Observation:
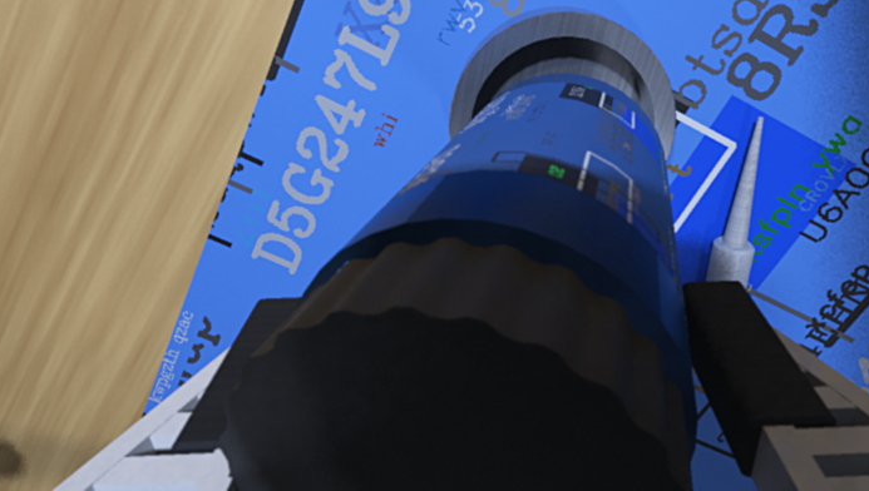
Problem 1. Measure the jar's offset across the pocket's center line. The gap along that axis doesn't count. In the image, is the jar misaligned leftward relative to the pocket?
Yes

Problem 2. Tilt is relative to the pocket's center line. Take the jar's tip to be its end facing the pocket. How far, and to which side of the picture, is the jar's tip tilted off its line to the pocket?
12° to the right

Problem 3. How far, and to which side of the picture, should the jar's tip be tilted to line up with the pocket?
12° to the left

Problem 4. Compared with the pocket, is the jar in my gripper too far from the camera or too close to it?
It's too far from the camera.

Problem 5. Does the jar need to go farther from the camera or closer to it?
Closer to the camera, by 2.1 mm.

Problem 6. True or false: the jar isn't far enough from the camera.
False
